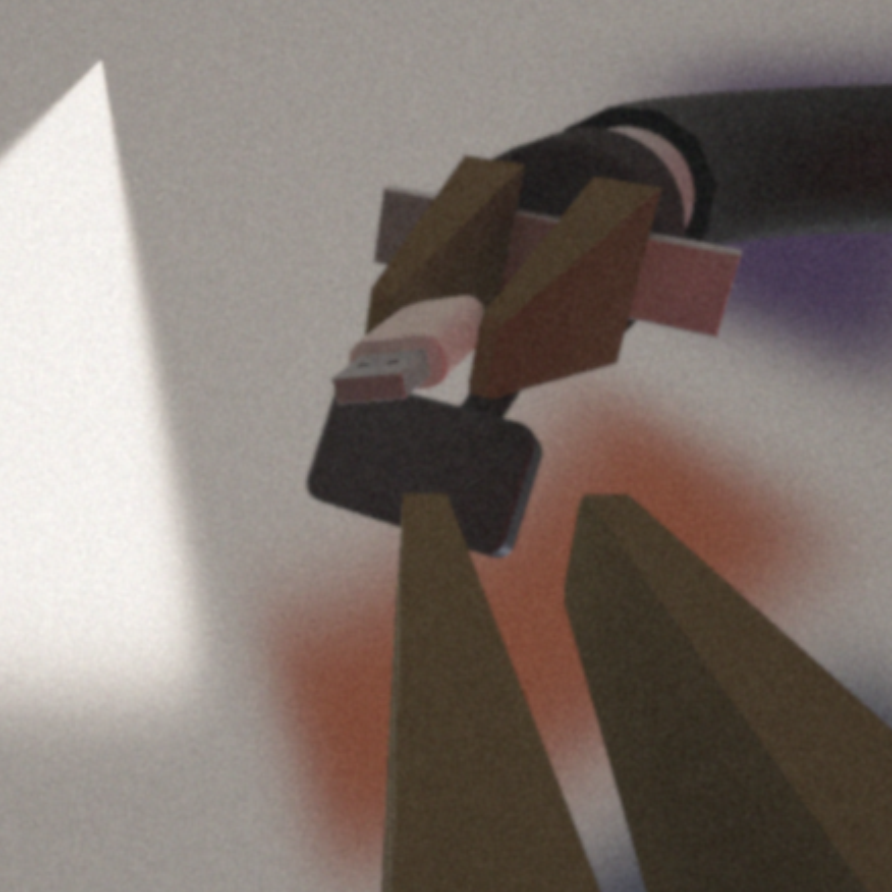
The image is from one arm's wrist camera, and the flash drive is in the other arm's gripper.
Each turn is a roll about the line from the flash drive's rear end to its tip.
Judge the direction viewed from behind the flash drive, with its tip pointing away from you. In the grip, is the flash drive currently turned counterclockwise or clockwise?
clockwise

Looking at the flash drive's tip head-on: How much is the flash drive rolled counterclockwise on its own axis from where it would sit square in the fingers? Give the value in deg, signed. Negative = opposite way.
20

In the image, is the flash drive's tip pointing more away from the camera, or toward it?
toward

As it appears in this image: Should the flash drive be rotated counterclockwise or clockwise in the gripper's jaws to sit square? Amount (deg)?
20 degrees clockwise
